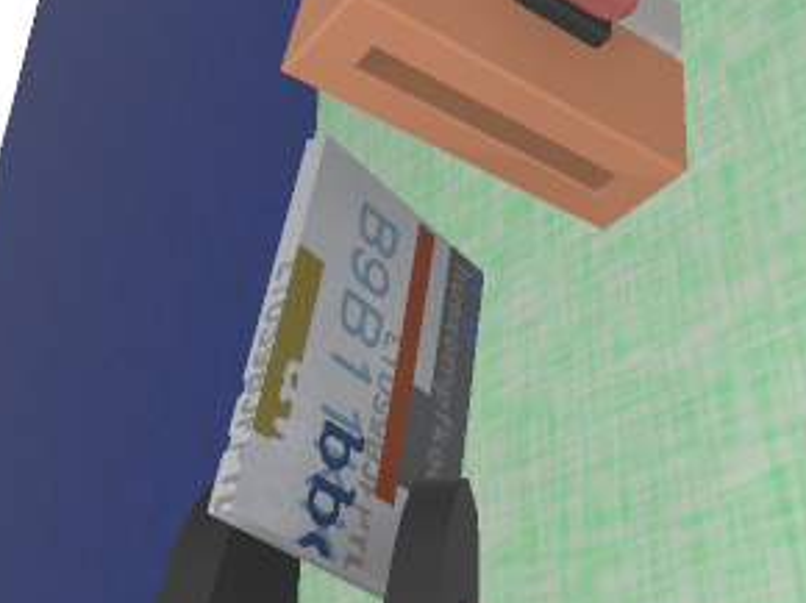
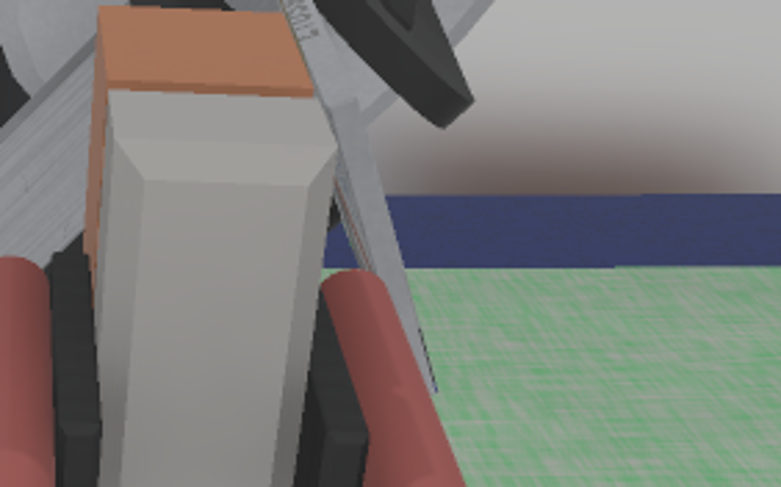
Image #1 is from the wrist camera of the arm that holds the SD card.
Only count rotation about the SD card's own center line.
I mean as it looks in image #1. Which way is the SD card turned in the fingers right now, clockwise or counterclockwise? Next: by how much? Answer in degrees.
27.8° counterclockwise
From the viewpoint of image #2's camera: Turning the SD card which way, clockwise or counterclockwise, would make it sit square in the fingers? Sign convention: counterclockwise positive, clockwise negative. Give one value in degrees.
27.8
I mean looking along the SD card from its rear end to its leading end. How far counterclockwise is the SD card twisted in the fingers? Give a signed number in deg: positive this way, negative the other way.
27.8
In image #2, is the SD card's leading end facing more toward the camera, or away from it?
toward
